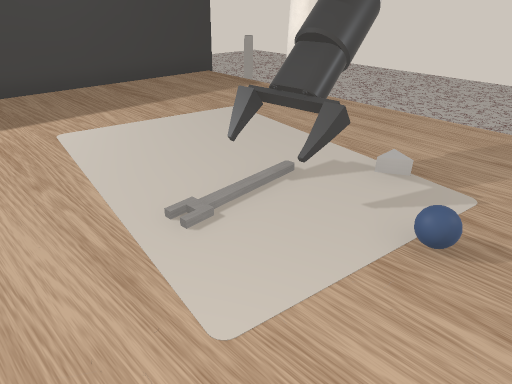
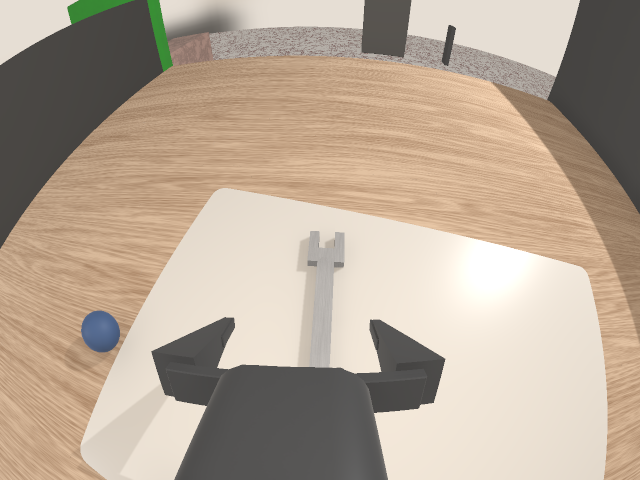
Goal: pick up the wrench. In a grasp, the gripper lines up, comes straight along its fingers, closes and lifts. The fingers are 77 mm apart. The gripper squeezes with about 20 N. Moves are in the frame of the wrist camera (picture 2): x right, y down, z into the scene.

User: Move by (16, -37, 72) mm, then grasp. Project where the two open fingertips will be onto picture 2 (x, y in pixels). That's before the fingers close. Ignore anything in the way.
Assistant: (278, 252) and (374, 252)

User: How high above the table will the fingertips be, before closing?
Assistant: 8 mm

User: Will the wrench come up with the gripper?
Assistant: Yes
